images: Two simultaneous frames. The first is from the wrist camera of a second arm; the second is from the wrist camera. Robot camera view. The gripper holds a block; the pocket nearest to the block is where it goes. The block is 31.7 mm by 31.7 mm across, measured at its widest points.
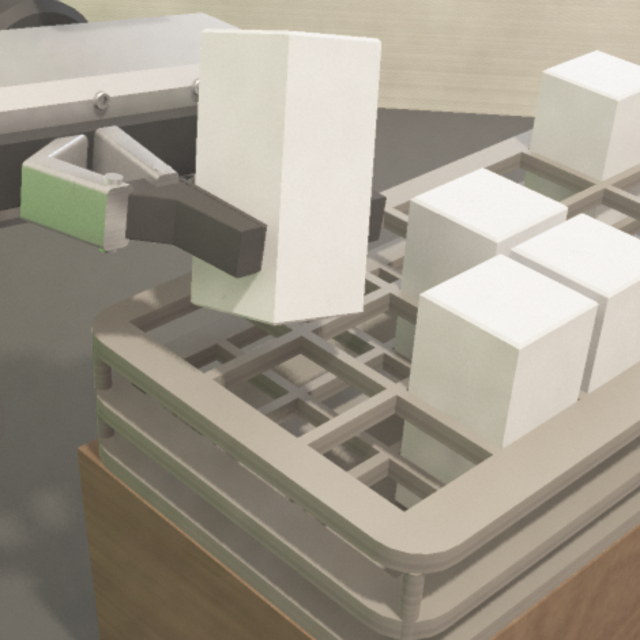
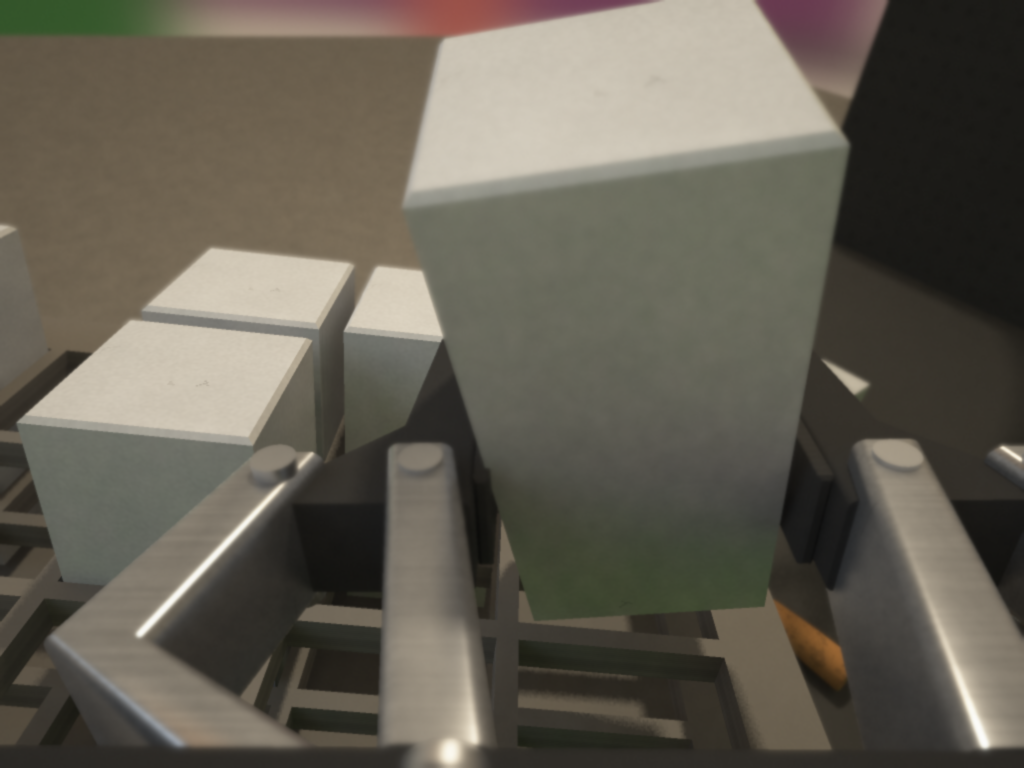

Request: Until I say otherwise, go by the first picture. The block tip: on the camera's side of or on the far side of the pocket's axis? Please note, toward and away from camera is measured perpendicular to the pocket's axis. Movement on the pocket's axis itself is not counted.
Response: Far side
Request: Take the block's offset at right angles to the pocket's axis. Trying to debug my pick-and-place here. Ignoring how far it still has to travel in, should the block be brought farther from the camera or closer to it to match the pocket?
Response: Closer
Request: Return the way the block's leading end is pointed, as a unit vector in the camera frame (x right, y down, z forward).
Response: [-0.06, 0.97, 0.23]
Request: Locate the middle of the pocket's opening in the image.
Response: (299, 383)
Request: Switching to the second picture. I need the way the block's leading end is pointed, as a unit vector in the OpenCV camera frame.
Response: [0.17, 0.69, 0.71]
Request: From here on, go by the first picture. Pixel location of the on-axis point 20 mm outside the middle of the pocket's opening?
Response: (303, 320)
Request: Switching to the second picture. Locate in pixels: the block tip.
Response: (635, 520)
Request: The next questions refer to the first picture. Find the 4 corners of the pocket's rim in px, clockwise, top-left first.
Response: (212, 379), (301, 335), (387, 388), (297, 438)
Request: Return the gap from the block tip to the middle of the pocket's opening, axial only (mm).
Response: 18.1
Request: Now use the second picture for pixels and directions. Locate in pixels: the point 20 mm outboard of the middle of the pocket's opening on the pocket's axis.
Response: (630, 470)
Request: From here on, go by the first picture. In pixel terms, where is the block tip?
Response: (276, 309)
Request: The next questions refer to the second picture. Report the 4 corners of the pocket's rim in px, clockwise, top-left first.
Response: (519, 491), (680, 506), (719, 639), (518, 622)
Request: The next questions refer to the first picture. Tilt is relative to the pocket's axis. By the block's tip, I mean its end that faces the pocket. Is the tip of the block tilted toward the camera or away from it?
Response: toward
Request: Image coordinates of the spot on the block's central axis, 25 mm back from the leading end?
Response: (281, 213)
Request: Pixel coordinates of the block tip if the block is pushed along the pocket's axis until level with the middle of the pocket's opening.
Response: (274, 366)
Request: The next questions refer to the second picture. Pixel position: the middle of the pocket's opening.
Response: (609, 557)
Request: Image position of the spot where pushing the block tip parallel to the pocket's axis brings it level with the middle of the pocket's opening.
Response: (613, 601)
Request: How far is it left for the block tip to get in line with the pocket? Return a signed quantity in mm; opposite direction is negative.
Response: 2.6
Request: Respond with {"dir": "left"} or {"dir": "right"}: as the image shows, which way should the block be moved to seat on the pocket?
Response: {"dir": "left"}
